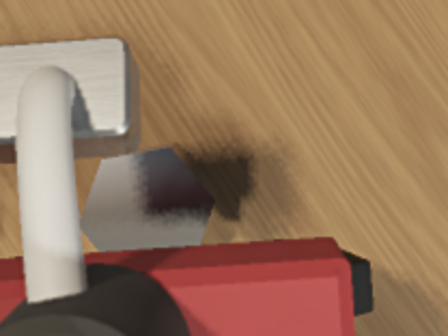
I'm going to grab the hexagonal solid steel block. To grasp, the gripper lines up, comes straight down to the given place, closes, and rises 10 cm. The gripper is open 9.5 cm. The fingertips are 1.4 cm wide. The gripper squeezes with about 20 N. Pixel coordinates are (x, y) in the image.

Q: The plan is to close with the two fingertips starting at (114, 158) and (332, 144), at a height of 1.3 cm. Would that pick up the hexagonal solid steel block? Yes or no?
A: No
